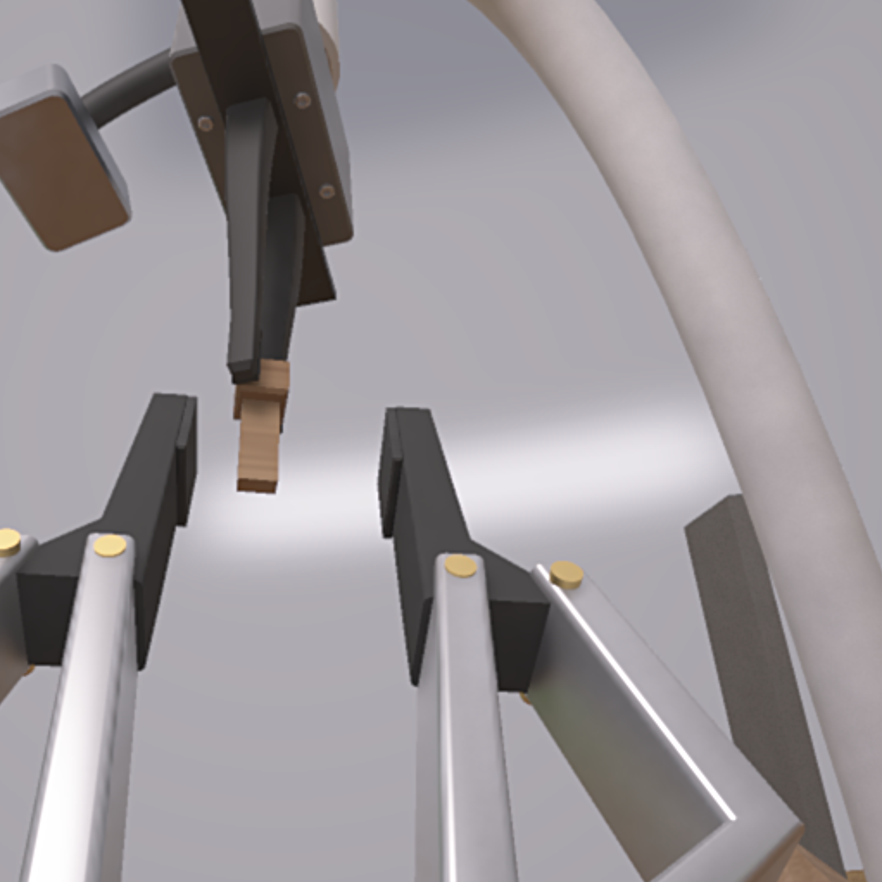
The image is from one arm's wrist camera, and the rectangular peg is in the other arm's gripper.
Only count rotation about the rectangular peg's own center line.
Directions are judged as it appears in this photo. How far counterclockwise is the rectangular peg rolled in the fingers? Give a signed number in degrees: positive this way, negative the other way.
-22

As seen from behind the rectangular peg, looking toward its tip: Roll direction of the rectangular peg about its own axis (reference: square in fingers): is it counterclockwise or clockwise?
counterclockwise

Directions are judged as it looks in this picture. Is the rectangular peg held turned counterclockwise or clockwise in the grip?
clockwise

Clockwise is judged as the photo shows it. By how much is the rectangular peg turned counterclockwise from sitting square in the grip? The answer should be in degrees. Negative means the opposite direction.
-22
